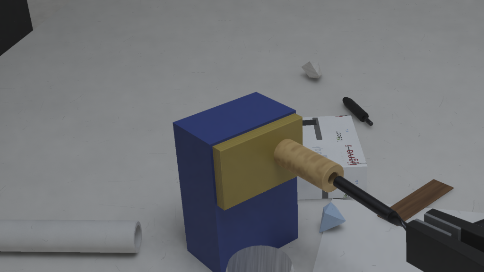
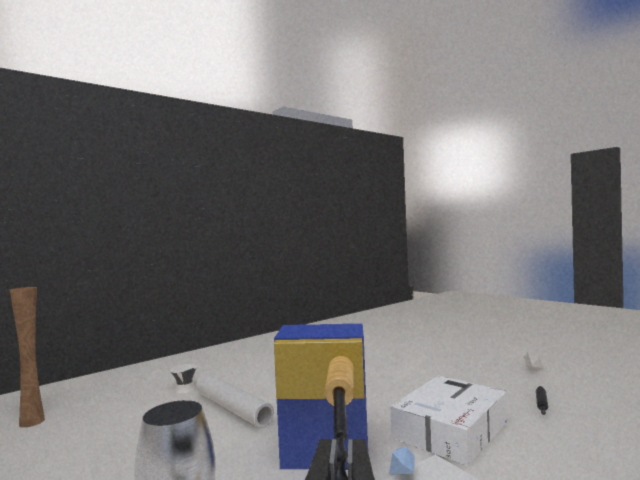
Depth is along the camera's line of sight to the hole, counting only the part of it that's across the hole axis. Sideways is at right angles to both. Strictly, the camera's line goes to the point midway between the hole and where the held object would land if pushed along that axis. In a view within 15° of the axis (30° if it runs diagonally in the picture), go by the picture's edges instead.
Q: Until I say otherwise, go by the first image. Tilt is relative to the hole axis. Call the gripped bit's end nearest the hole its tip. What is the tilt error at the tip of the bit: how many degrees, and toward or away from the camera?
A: 7° toward the camera
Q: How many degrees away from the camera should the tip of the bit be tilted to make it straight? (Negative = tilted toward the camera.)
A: 7°
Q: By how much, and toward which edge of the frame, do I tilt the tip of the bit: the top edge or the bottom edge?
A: 4° toward the bottom edge
